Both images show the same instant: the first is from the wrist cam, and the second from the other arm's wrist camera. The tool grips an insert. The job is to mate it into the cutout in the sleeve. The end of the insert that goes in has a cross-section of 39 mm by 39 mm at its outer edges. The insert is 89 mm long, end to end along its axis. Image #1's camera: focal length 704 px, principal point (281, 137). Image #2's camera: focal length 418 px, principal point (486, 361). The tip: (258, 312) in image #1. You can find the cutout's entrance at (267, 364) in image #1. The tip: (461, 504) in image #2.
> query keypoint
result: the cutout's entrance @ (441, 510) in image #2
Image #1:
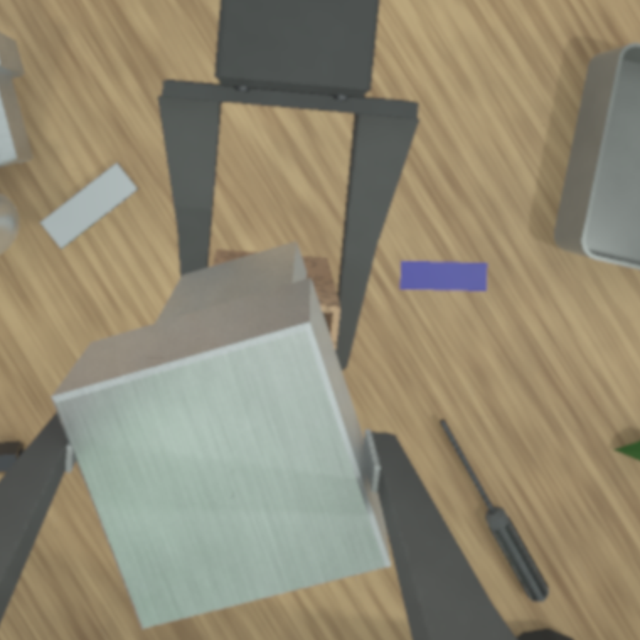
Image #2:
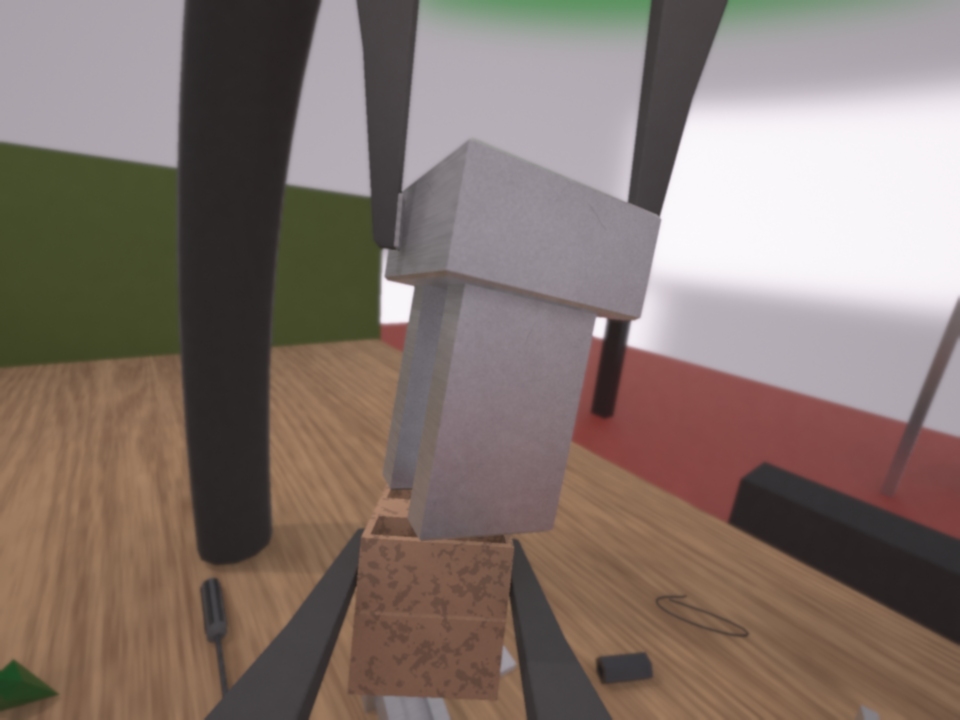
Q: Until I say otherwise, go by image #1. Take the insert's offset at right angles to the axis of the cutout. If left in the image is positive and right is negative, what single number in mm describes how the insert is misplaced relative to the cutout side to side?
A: +3.4 mm
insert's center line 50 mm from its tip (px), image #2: (492, 338)
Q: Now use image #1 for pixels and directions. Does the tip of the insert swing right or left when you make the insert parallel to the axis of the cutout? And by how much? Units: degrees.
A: left, 4°
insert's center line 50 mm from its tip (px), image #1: (241, 388)
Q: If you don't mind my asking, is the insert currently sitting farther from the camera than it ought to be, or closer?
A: closer
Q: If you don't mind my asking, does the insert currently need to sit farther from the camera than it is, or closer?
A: farther
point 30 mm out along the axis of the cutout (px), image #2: (450, 428)
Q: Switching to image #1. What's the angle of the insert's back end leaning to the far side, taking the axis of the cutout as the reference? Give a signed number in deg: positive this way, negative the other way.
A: -2
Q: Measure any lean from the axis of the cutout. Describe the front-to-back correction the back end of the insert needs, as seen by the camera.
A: Leaning away from the camera
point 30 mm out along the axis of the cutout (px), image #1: (268, 412)
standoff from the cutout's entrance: 13.2 mm
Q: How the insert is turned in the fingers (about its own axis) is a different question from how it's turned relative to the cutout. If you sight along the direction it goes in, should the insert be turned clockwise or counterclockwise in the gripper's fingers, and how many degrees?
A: Clockwise, 23 degrees
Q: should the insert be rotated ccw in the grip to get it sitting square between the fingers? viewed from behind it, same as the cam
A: no
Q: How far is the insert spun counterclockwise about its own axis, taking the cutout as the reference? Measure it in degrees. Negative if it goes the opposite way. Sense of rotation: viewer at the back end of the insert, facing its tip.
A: +23
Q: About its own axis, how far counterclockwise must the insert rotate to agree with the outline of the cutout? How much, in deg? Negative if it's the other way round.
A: -23
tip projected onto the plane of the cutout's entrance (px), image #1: (258, 296)
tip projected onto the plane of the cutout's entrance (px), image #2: (456, 546)
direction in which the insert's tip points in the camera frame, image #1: [0.05, -0.15, 0.99]
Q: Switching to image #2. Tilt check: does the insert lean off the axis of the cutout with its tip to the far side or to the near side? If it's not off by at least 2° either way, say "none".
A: none
